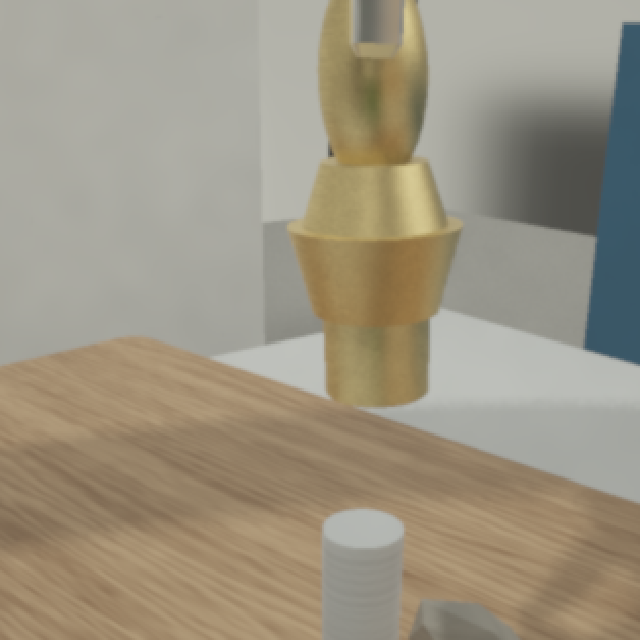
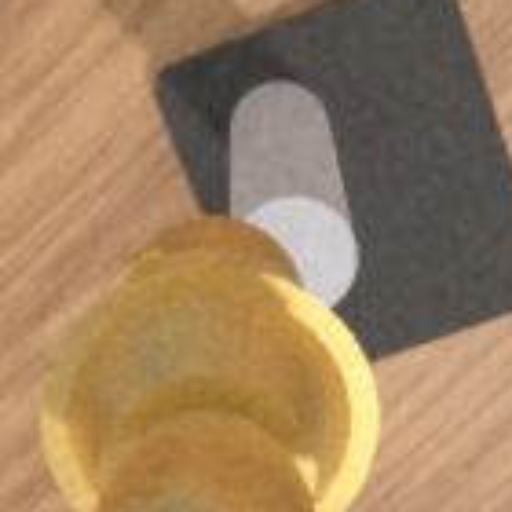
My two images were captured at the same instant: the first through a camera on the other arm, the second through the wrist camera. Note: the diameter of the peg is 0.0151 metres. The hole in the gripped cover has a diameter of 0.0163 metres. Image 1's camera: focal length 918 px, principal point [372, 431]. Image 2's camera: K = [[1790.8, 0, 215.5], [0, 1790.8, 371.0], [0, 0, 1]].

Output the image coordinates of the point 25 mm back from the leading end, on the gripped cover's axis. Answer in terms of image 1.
[375, 255]
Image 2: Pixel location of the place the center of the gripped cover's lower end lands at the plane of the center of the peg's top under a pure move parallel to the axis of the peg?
[215, 237]
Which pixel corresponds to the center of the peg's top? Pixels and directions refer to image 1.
[363, 528]
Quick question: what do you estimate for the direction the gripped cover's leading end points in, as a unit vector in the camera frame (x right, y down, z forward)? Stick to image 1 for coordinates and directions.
[0.01, 0.92, 0.38]
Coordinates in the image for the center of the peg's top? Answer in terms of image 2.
[293, 259]
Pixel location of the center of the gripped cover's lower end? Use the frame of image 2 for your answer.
[213, 301]
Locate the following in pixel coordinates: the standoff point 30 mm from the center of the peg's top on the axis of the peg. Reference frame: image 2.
[302, 345]
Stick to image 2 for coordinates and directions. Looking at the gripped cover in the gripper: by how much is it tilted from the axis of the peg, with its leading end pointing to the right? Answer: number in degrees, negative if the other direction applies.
0
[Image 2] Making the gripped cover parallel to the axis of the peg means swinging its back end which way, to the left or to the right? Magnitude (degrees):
0 degrees
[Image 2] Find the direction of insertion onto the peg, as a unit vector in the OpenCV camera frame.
[0.01, -0.36, 0.93]
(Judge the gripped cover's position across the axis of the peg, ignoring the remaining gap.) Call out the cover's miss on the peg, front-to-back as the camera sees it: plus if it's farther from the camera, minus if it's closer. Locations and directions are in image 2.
-3.1 mm
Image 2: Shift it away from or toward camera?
Away
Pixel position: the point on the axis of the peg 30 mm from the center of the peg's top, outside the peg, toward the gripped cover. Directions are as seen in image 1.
[367, 374]
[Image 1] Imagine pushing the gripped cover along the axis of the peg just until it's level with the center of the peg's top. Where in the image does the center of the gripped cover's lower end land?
[373, 505]
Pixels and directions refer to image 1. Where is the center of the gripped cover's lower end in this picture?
[377, 389]
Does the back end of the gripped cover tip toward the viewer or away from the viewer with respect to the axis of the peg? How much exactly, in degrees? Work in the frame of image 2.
away, 2 degrees
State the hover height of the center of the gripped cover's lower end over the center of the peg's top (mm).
23.9 mm
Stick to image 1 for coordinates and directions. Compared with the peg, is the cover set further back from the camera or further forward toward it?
Further back
